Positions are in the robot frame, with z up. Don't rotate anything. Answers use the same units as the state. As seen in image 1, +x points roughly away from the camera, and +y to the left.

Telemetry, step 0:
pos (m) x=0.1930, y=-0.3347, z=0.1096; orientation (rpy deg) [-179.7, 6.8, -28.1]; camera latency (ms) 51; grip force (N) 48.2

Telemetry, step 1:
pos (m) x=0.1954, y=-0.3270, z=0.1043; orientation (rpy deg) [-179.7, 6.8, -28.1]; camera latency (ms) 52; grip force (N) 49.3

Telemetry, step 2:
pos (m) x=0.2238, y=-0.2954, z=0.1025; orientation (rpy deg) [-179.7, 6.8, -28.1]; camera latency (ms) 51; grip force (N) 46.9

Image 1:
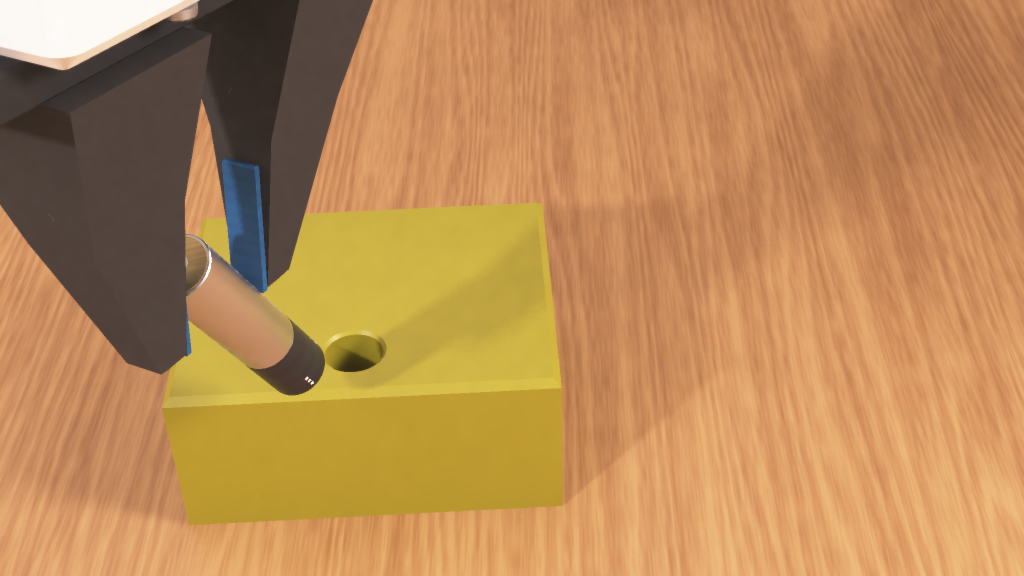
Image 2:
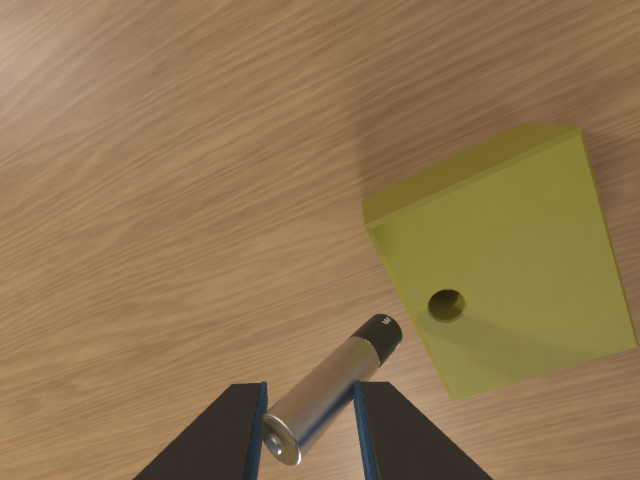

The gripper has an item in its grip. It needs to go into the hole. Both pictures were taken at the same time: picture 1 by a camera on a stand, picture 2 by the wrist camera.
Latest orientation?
[-179.7, 6.8, -28.1]
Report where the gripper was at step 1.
x=0.1954, y=-0.3270, z=0.1043
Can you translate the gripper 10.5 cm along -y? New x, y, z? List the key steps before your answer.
Now at x=0.2238, y=-0.2954, z=0.1025
Move by x=0.0000, y=-0.1050, z=0.0000
x: 0.2238 + 0.0000 = 0.2238
y: -0.2954 - 0.1050 = -0.4004
z: 0.1025 + 0.0000 = 0.1025
So: x=0.2238, y=-0.4004, z=0.1025
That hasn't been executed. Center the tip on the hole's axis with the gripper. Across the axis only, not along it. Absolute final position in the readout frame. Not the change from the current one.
x=0.2420, y=-0.3032, z=0.1025
